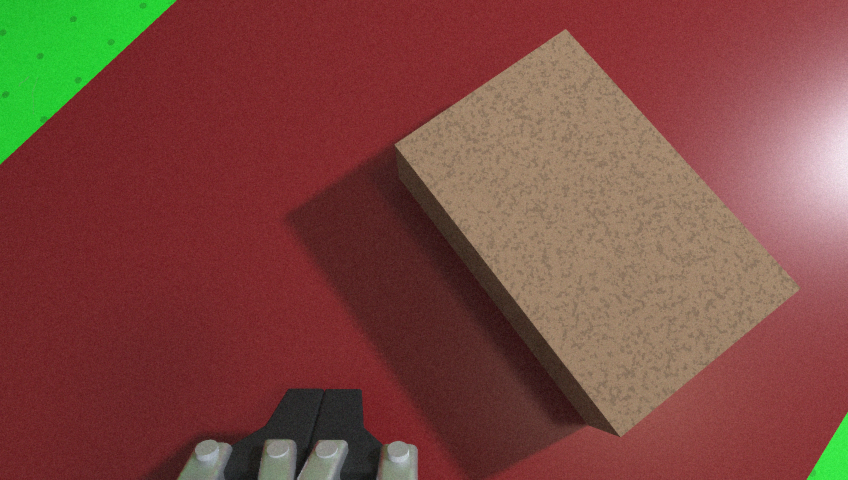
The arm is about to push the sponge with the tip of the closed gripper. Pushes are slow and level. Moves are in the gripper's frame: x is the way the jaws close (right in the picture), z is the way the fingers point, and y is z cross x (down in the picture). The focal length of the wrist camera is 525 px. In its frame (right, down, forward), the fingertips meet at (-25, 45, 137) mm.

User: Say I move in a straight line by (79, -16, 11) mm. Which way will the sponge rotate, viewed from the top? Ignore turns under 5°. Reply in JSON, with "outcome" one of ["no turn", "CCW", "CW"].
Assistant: {"outcome": "CCW"}
